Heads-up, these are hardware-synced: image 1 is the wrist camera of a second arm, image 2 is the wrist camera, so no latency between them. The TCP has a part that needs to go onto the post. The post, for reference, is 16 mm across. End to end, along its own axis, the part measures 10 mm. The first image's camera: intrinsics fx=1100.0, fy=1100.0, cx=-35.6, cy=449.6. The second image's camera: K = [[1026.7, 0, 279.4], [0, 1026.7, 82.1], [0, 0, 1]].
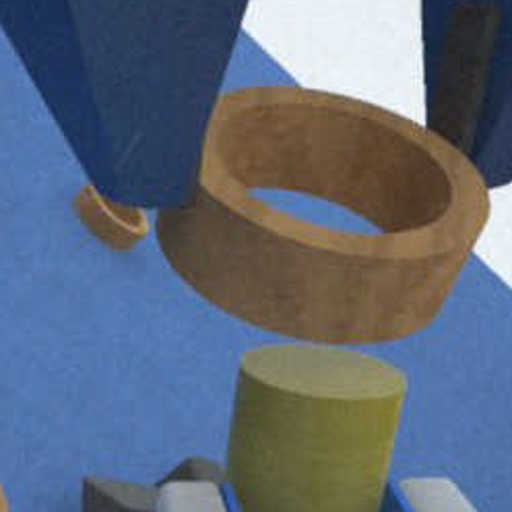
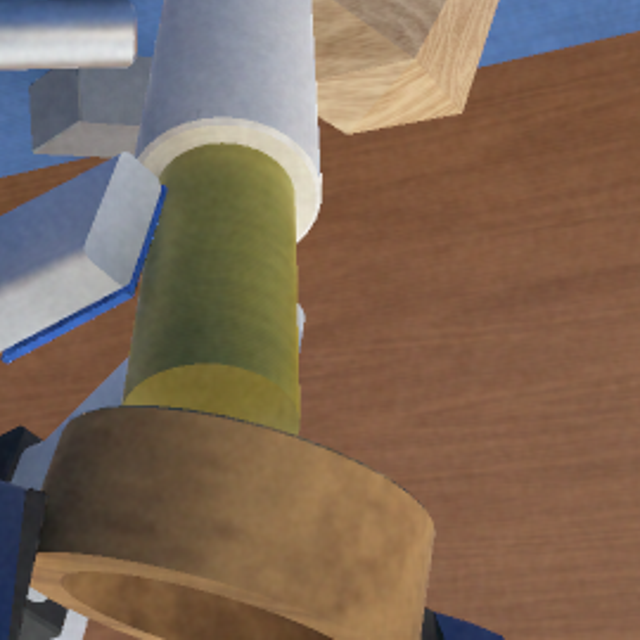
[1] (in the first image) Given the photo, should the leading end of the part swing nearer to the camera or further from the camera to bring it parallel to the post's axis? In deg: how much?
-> 19 degrees nearer
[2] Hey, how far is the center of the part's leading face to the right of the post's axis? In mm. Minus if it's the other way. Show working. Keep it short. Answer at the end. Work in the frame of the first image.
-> Leading end at (298, 250), post at (321, 369)
Gap along the axis ≈ 10.3 mm
Pushed straight on, it lands at (282, 347)
Its miss has a component of 42.1 px to the left
Scale that way ≈ 10.19 px/mm
Offset = 42.1 / 10.19 = 4.1 mm
=> -4.1
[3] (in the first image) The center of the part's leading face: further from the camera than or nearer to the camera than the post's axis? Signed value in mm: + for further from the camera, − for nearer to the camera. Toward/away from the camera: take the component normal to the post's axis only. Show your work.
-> The first image: leading end at (298, 250), post at (321, 369)
The second image: leading end at (245, 486), post at (209, 424)
Let g be the gap along the axis, d the offset away from the first image's camera, and s the offset to the right in the first image
s ≈ -4.1 mm
In the first image it looks 11.4 mm out along the axis: 0.95 g + 0.32 d + 0.01 s = 11.4
In the second image it looks 3.0 mm across the axis (right is positive): 0.9 d + 0.44 s = 3.0
Solving: g = 10.2 mm, d = 5.3 mm
=> 5.3
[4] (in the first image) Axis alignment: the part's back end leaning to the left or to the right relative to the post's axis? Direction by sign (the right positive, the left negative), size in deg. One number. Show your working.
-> Leading end at (298, 250)
10 mm back along its center line: (332, 163)
If it were straight, that would be at (314, 149)
The difference has a component of 20.4 px to the right
At about 10.87 px/mm, that's 20.4 / 10.87 = 1.9 mm
Its back end leans asin(1.9 / 10) = 11° that way, so its leading end points to the left
=> 11
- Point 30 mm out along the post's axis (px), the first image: (378, 49)
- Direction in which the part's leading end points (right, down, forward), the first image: [-0.11, 0.69, 0.72]
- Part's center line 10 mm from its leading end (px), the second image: (209, 626)
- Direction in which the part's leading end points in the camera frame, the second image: [0.23, -0.76, 0.61]
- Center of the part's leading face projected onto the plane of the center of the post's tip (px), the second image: (248, 380)
